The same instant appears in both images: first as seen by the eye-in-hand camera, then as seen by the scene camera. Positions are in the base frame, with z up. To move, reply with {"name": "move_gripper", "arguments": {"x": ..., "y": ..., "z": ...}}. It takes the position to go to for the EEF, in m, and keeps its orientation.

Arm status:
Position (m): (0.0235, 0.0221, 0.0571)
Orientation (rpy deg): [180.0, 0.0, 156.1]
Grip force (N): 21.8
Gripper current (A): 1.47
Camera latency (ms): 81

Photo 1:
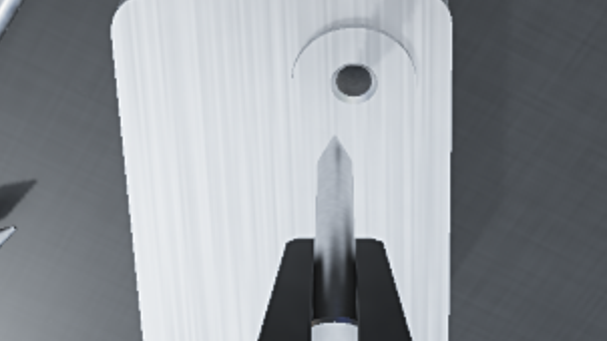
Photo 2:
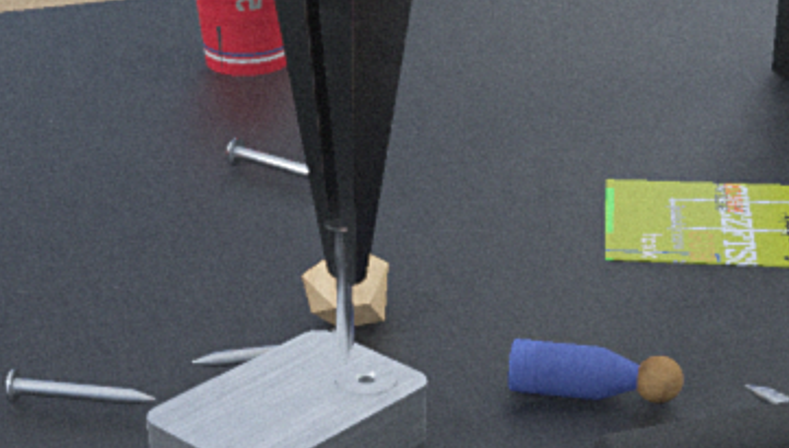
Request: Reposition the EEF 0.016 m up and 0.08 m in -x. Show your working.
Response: Now at (0.0235, 0.0221, 0.0571)
Move by (-0.0800, 0.0000, 0.0160)
x: 0.0235 - 0.0800 = -0.0565
y: 0.0221 + 0.0000 = 0.0221
z: 0.0571 + 0.0160 = 0.0731
Answer: {"name": "move_gripper", "arguments": {"x": -0.0565, "y": 0.0221, "z": 0.0731}}
